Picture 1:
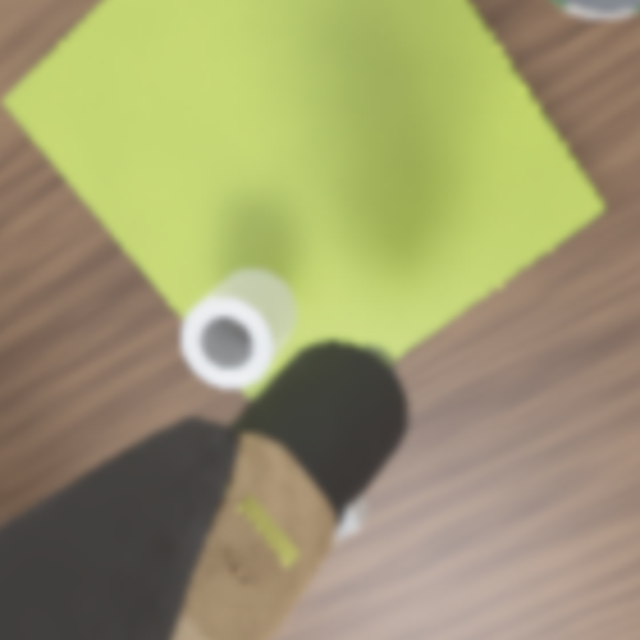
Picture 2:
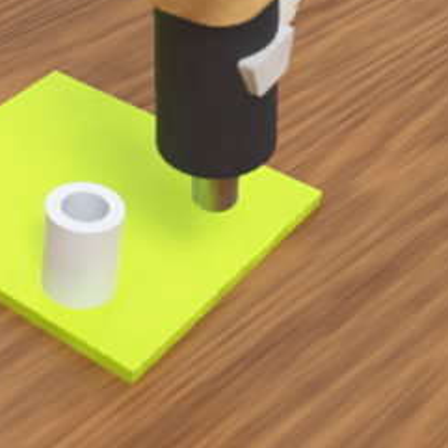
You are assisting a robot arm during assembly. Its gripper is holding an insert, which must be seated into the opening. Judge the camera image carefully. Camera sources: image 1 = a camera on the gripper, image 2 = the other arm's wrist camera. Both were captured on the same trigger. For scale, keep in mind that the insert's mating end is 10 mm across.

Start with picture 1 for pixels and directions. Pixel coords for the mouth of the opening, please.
[226, 343]
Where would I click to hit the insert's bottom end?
[373, 368]
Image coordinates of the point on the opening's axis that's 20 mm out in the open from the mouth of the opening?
[196, 378]
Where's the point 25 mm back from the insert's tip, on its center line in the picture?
[326, 424]
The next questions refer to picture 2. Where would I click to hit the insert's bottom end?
[215, 197]
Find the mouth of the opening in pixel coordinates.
[85, 206]
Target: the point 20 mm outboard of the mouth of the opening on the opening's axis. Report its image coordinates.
[91, 131]
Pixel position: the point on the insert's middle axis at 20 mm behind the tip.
[215, 128]
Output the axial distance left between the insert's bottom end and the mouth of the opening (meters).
0.001
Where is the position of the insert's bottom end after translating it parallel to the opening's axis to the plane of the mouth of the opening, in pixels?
[214, 202]
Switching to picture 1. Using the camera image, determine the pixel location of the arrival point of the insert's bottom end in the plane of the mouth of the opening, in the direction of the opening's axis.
[374, 365]
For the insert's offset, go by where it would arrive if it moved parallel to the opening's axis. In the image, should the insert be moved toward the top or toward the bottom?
Top
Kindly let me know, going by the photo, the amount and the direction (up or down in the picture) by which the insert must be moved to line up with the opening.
Up, 3 mm
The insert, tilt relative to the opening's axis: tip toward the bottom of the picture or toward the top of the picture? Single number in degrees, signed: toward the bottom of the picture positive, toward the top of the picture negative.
-4
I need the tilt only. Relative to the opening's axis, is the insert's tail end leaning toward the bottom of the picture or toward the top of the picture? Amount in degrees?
4 degrees down
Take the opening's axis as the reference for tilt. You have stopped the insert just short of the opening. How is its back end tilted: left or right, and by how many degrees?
Left, 10°
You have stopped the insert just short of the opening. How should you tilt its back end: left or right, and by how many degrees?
Right, 10°
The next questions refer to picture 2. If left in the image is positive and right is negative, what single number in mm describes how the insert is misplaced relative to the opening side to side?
-27 mm
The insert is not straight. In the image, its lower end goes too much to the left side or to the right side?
right
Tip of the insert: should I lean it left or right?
Left.
